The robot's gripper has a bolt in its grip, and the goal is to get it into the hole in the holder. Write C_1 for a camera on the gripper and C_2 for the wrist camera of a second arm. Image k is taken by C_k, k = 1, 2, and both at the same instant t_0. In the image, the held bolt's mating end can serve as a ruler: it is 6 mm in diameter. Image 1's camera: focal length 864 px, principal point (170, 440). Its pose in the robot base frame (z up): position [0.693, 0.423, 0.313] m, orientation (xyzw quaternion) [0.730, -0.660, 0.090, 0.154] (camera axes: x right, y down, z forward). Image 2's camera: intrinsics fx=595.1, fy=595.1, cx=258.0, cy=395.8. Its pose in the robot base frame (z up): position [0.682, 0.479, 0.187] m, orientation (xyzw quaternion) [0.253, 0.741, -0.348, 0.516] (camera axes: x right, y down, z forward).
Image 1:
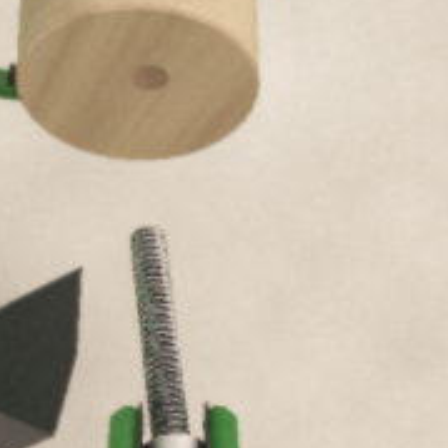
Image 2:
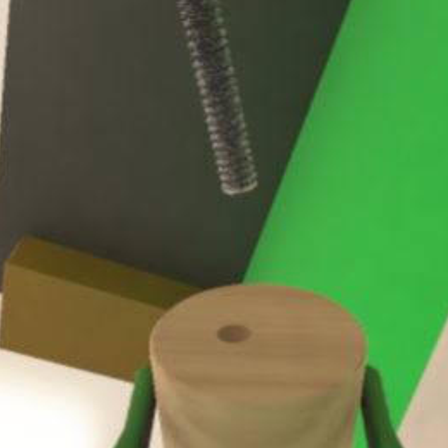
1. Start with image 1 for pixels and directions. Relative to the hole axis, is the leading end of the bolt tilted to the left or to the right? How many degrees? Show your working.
Leading end at (147, 235)
30 mm back along its center line: (166, 397)
If it were straight, that would be at (147, 411)
The difference has a component of 18.5 px to the right
At about 6.61 px/mm, that's 18.5 / 6.61 = 2.8 mm
Its tail end leans asin(2.8 / 30) = 5° that way, so its leading end points to the left
Answer: left, 5°
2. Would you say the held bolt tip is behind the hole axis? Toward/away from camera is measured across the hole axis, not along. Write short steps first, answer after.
Image 1: leading end at (147, 235), hole at (149, 78)
Image 2: leading end at (240, 187), hole at (233, 333)
Let g be the gap along the axis, d the offset away from image 1's camera, and s the offset to the right in image 1
s ≈ -0.4 mm
In image 1 it looks 23.8 mm out along the axis: 0.8 g + 0.6 d = 23.8
In image 2 it looks 1.7 mm across the axis (right is positive): 0.95 d - 0.3 s = 1.7
Solving: g = 28.5 mm, d = 1.7 mm
Answer: yes
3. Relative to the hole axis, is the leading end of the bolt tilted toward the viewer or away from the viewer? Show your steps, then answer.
If it were straight, the bolt would be seen about 62° from end-on
It's seen about 52° from end-on
Its tail end leans 62 - 52 = 10° toward the viewer, so its leading end points away from the viewer
Answer: away
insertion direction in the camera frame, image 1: [-0.01, -0.97, 0.25]
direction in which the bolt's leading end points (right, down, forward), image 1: [-0.10, -0.90, 0.42]
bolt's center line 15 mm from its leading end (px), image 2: (218, 88)
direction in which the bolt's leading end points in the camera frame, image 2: [0.20, 0.77, 0.60]
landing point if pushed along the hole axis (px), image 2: (242, 333)
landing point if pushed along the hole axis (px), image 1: (147, 84)
